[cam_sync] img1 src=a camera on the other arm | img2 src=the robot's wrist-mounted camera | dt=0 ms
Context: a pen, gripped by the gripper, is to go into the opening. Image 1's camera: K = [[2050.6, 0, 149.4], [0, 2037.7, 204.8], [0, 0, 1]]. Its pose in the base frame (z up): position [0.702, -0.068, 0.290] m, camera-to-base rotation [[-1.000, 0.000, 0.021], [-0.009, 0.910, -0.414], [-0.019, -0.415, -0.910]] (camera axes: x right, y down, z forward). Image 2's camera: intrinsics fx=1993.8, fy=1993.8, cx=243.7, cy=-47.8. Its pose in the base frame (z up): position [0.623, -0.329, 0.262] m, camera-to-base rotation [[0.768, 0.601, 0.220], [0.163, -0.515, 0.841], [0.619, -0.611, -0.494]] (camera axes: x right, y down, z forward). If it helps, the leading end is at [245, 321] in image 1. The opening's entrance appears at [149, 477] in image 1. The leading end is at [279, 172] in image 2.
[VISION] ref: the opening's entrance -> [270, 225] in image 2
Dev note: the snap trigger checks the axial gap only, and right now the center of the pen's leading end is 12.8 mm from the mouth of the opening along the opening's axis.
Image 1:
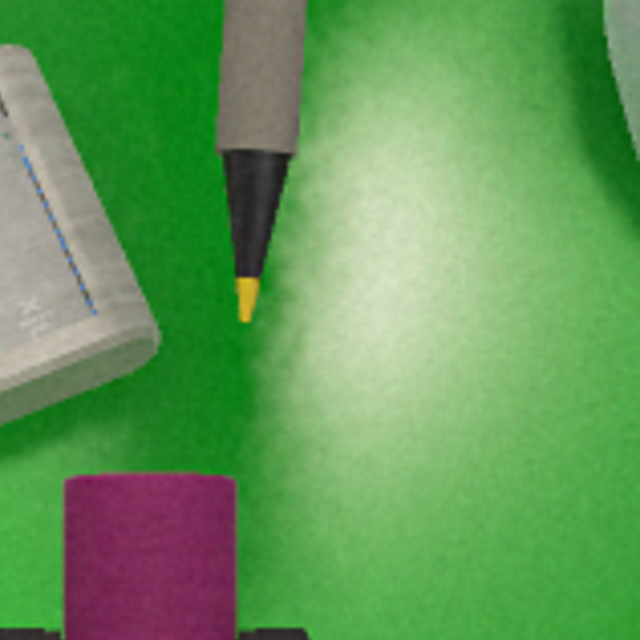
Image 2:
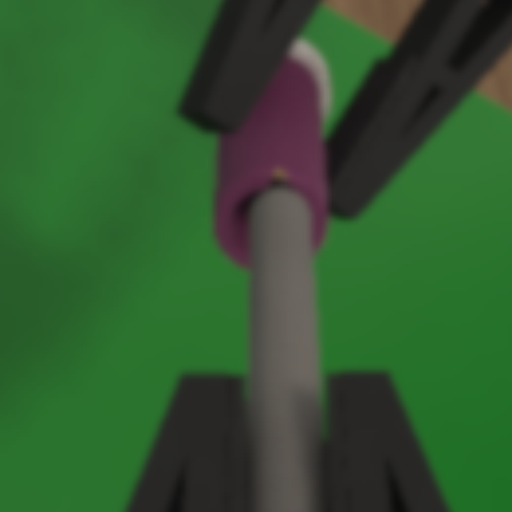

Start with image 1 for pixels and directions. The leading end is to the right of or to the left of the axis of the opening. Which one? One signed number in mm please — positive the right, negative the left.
+9

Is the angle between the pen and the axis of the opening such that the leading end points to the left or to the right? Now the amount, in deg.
4.0° left

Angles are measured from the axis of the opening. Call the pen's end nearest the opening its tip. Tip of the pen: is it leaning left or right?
Left.

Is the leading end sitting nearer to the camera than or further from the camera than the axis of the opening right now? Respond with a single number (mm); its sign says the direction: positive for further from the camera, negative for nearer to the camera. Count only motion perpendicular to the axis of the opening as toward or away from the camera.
-12

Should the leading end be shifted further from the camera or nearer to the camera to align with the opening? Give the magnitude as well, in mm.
12 mm further

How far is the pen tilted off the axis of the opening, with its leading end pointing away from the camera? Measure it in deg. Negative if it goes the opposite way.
+5.0

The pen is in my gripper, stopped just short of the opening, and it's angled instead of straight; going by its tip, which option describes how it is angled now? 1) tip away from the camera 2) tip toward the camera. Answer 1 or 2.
1
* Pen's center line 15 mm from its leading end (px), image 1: [256, 150]
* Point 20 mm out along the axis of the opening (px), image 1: [149, 262]
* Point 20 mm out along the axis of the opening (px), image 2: [270, 303]
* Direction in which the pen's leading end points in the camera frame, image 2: [0.01, -0.25, 0.97]
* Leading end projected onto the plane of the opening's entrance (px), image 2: [278, 127]
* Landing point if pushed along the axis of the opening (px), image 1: [247, 469]
